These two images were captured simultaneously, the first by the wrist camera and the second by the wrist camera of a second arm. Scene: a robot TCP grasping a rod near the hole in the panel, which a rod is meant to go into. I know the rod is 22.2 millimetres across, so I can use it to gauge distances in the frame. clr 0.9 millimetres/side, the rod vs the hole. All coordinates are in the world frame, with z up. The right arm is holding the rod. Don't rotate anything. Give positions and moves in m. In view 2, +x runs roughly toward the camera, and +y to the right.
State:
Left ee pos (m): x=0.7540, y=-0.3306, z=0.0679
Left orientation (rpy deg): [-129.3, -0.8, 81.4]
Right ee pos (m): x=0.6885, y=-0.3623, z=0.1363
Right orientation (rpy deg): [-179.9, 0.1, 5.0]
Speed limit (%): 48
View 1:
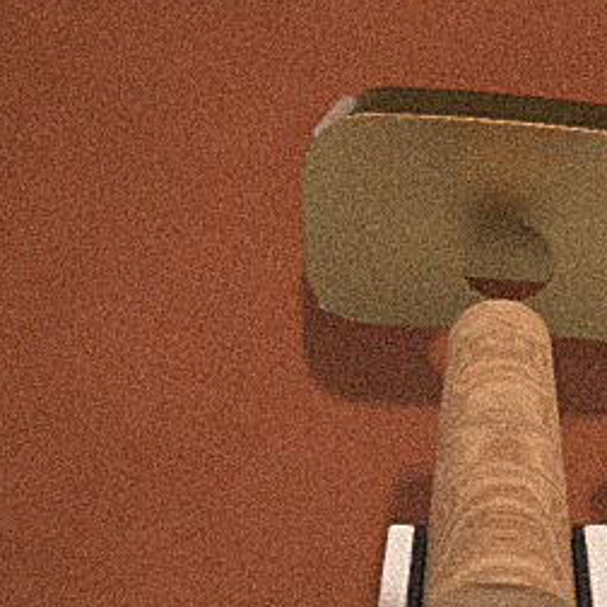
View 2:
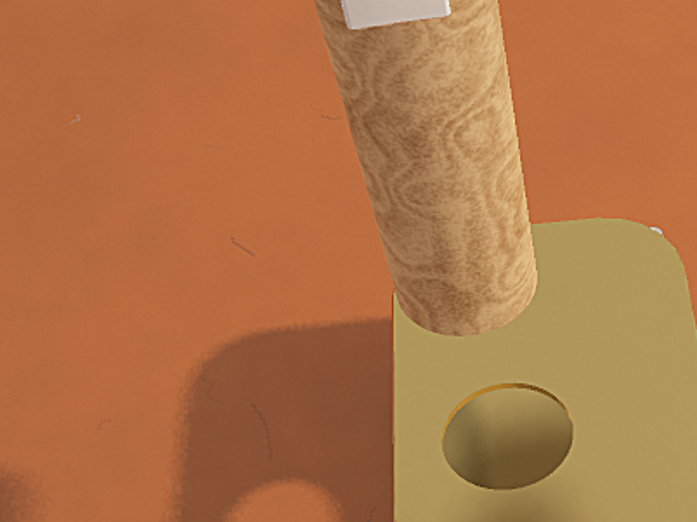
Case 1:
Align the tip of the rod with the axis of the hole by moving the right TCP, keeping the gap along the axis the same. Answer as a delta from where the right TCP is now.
x=0.0022, y=0.0019, z=0.0000

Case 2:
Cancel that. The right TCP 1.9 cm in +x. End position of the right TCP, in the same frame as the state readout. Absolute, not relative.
x=0.7075, y=-0.3623, z=0.1363
